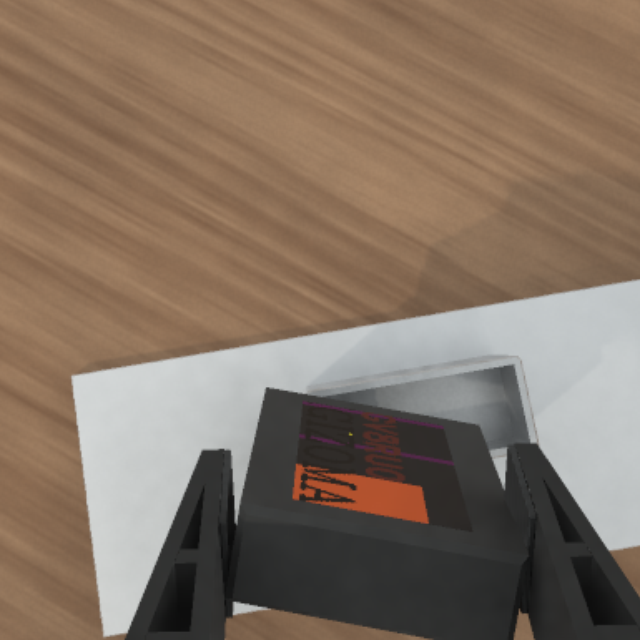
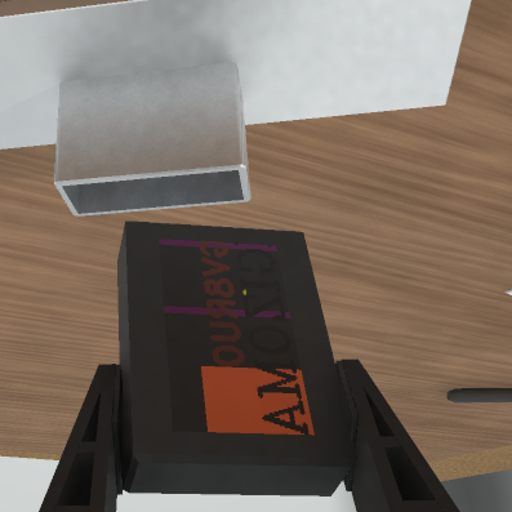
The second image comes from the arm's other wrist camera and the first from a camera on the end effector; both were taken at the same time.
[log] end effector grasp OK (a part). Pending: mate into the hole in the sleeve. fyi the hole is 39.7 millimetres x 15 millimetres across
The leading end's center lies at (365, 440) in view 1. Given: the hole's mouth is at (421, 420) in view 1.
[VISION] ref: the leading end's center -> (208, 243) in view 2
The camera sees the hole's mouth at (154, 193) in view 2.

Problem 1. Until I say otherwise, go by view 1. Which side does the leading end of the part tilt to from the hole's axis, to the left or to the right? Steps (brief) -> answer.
Leading end at (365, 440)
50 mm back along its center line: (374, 576)
If it were straight, that would be at (389, 471)
The difference has a component of 16.0 px to the left
At about 7.55 px/mm, that's 16.0 / 7.55 = 2.1 mm
Its back end leans asin(2.1 / 50) = 2° that way, so its leading end points to the right
=> Right
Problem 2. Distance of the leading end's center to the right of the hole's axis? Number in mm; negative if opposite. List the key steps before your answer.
Leading end at (365, 440), hole at (421, 420)
Gap along the axis ≈ 13.7 mm
Pushed straight in, it lands at (360, 434)
Its miss has a component of 60.5 px to the left
Scale that way ≈ 5.2 px/mm
Offset = 60.5 / 5.2 = 11.6 mm
=> -11.6
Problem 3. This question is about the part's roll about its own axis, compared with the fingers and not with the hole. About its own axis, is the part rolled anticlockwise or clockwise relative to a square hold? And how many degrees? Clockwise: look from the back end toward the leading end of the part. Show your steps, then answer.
Across its leading end, its midline runs from (266, 422) to (466, 458)
Square in the fingers, that would run from (265, 440) to (467, 440)
So it's rolled about 11° clockwise
=> Clockwise, 11°
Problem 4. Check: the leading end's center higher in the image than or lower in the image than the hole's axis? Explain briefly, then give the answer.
Leading end at (365, 440), hole at (421, 420)
Gap along the axis ≈ 13.7 mm
Pushed straight in, it lands at (360, 434)
Its miss has a component of 14.2 px toward the bottom of the picture
Scale that way ≈ 5.36 px/mm
Offset = 14.2 / 5.36 = 2.6 mm
=> Lower
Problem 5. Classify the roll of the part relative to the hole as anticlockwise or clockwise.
Clockwise
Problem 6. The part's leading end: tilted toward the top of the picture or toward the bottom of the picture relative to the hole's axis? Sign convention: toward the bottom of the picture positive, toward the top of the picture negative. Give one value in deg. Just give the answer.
-16
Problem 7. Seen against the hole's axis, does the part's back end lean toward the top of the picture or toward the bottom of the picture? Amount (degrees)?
Down, 16°
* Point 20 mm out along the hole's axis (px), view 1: (434, 428)
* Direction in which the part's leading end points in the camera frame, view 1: [0.07, -0.08, 0.99]
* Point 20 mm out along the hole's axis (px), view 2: (155, 276)
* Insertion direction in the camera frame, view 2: [-0.01, -0.86, 0.52]
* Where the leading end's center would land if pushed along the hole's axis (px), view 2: (205, 187)
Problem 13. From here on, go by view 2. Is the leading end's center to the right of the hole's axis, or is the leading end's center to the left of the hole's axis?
Right
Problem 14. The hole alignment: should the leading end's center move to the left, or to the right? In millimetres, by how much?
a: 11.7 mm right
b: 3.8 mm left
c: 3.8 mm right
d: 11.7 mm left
d
